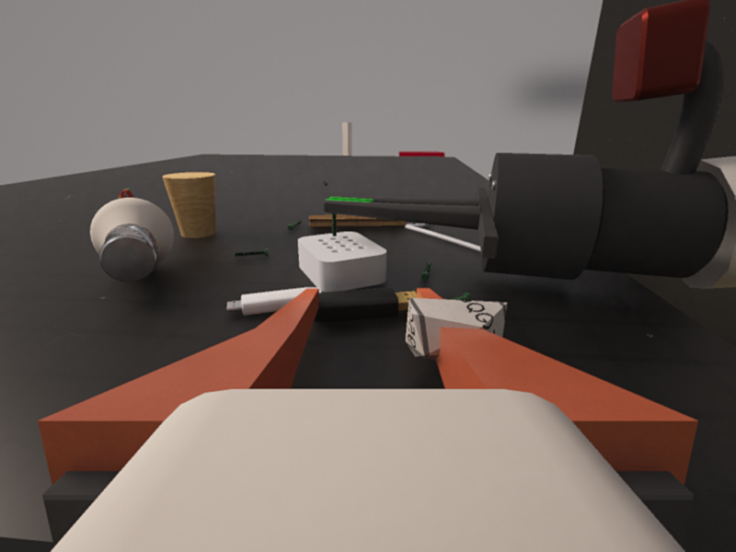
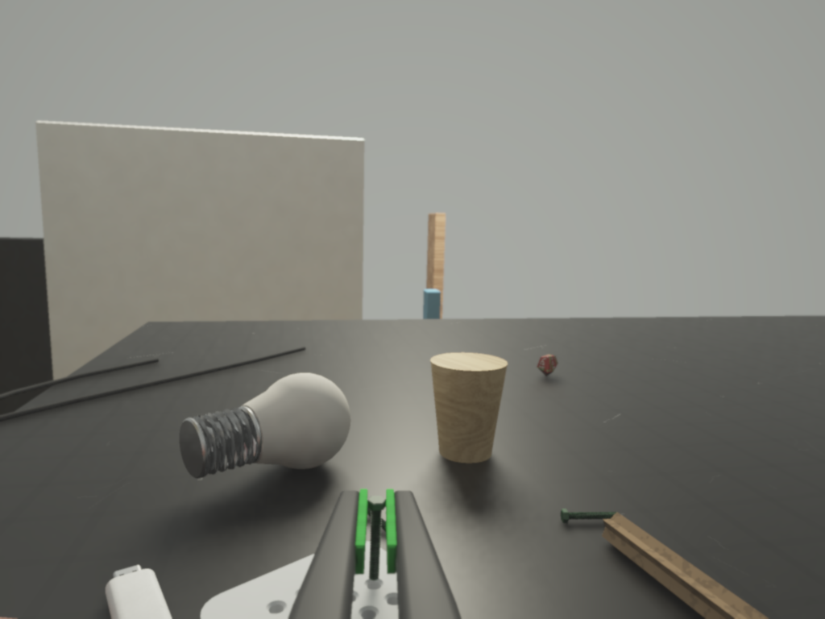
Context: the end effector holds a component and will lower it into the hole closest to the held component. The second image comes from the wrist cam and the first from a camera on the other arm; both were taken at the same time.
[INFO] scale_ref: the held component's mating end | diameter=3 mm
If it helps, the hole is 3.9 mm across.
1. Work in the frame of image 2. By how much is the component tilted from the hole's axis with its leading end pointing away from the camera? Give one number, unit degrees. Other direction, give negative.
0
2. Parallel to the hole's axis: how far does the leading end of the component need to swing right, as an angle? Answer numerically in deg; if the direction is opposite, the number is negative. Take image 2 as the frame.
1
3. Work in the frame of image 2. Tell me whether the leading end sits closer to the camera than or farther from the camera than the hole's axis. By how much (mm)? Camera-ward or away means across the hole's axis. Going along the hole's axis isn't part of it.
Closer, 0.2 mm
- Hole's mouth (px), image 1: (334, 238)
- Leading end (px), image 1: (334, 235)
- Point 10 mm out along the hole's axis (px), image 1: (333, 223)
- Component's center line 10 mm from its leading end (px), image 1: (334, 220)
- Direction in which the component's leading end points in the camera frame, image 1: [-0.01, 0.94, 0.35]
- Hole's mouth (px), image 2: (373, 583)
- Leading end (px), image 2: (373, 577)
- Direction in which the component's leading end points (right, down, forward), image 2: [-0.05, 0.99, 0.15]
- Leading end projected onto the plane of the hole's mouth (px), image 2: (373, 584)
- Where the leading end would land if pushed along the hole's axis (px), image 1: (334, 238)
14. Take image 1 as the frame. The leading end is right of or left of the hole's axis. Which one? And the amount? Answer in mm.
Right, 0.2 mm
